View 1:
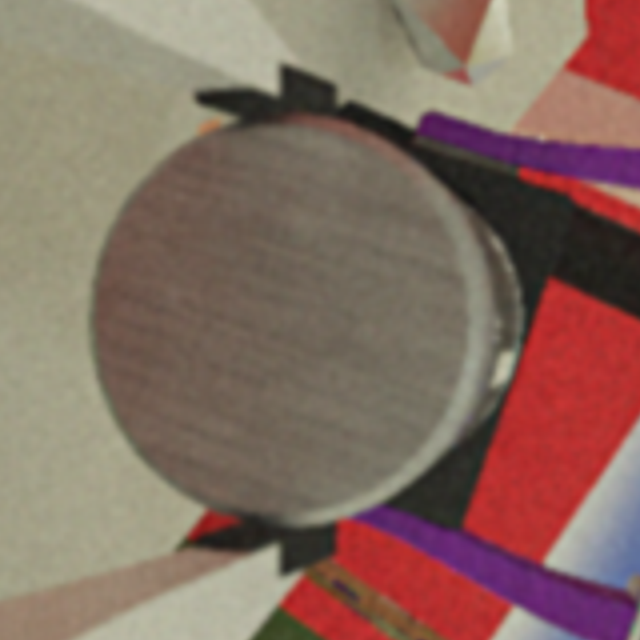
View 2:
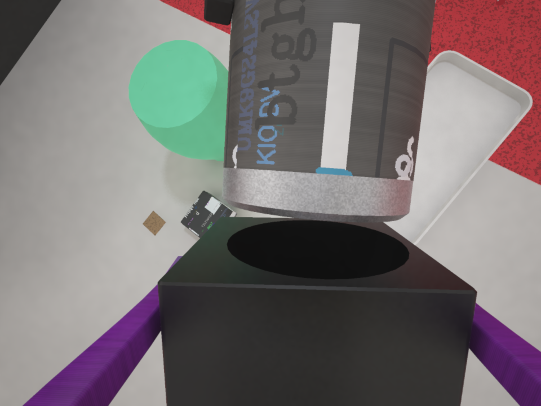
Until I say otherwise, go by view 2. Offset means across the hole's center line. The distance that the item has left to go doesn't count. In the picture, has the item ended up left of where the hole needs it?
Yes
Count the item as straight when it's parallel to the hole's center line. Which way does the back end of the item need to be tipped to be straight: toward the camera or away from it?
The back end needs to be tipped toward the camera.
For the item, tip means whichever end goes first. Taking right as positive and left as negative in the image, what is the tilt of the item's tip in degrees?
-3°
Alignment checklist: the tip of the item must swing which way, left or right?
right
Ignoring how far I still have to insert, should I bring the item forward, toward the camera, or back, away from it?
I should bring it back.
